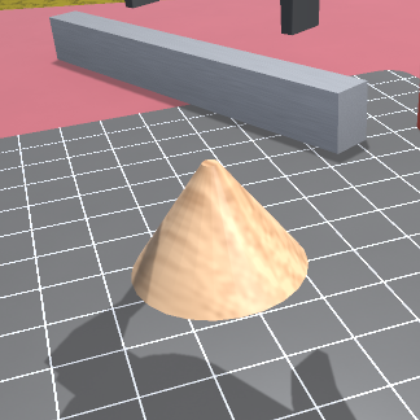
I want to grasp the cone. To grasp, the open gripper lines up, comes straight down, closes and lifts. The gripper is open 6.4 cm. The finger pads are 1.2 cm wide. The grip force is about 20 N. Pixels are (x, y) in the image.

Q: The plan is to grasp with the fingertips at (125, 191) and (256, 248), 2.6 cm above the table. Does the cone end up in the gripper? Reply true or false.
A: false
